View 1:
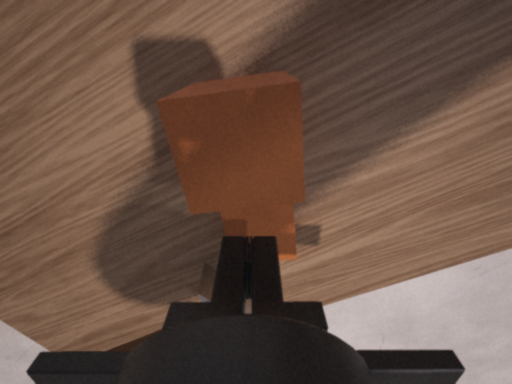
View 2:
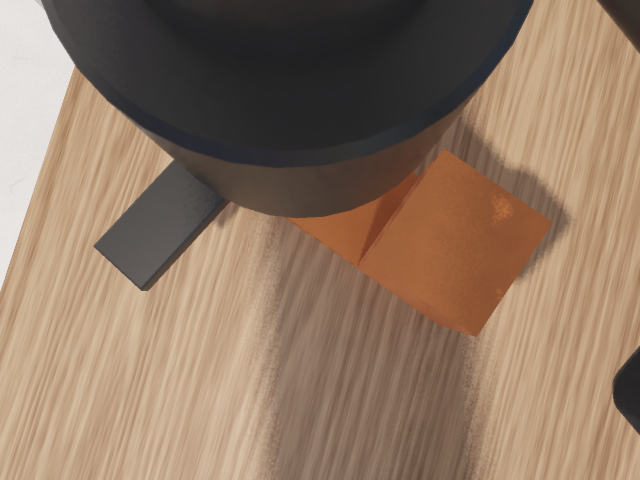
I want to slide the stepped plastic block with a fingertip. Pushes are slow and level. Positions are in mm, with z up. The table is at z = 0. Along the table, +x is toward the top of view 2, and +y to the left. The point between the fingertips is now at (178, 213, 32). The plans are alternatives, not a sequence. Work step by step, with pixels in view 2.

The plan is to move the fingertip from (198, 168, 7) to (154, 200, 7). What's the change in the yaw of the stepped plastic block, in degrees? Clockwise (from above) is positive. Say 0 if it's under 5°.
Center of mass: (404, 226)
Path: (431, 97) to (343, 216)
Looking along the push, its line passes 19 mm right of the center of mass.
Pushing on the right turns it counterclockwise.
Answer: -48

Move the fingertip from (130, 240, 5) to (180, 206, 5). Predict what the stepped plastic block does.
Center of mass: (404, 226)
Path: (232, 283) to (328, 148)
Looking along the push, its line passes 38 mm left of the center of mass.
Pushing on the left turns it clockwise.
Answer: It slides, and turns clockwise by about 45° (seen from above).

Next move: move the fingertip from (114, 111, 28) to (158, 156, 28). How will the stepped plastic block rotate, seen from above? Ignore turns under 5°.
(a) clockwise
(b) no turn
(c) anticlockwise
Center of mass: (404, 226)
Path: (630, 334) to (481, 197)
Looking along the push, its line passes 23 mm right of the center of mass.
Pushing on the right turns it counterclockwise.
Answer: c
